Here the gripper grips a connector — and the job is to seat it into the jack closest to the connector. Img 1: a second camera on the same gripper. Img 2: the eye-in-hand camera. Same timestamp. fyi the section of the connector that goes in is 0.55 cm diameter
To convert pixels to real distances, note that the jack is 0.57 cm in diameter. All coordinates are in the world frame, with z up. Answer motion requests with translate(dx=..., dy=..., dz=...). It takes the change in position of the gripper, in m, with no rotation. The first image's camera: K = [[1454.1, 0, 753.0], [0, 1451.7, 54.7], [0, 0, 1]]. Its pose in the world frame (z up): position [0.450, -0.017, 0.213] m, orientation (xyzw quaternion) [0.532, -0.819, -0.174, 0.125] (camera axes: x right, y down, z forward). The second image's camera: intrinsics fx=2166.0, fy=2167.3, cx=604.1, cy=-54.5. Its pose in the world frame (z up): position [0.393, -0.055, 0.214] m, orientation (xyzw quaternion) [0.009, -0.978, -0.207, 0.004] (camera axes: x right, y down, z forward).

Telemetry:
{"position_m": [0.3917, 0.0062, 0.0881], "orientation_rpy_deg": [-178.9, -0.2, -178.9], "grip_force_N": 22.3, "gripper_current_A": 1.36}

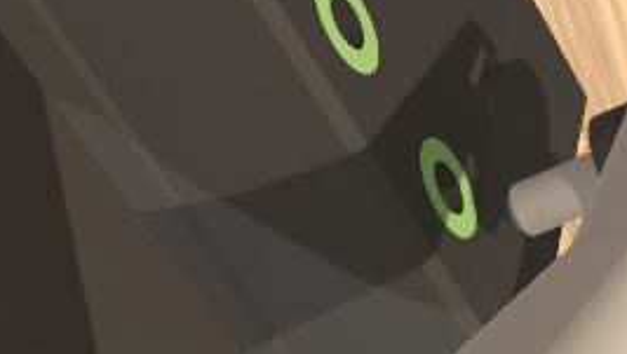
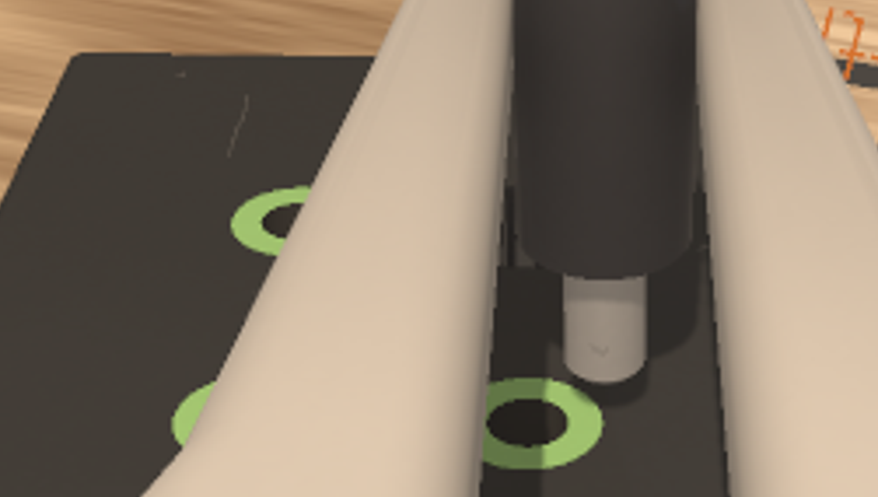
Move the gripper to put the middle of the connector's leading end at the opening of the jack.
translate(dx=0.0053, dy=0.0046, dz=0.0000)

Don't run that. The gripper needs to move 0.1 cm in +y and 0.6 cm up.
translate(dx=0.0000, dy=0.0010, dz=0.0060)
